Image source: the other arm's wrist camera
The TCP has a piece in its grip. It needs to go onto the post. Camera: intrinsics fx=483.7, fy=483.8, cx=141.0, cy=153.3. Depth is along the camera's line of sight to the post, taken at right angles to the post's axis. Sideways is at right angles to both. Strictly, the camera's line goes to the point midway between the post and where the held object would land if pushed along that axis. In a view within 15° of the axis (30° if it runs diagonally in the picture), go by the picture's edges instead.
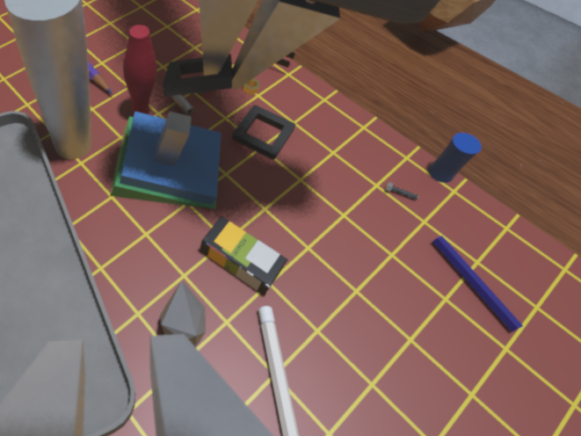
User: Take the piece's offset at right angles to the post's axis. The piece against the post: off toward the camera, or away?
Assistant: toward the camera

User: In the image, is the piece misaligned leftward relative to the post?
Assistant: No

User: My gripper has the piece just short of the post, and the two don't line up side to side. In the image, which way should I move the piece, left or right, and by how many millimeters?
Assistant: Left, 1.2 mm

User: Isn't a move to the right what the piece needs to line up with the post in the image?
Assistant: No

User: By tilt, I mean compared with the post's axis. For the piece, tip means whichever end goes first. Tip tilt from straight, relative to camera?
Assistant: 19° toward the camera.

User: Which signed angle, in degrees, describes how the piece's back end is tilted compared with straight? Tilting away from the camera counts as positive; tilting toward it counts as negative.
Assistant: +19°

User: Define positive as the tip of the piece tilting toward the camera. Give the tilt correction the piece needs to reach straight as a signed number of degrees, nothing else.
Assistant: -19

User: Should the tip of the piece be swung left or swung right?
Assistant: It should be swung left.
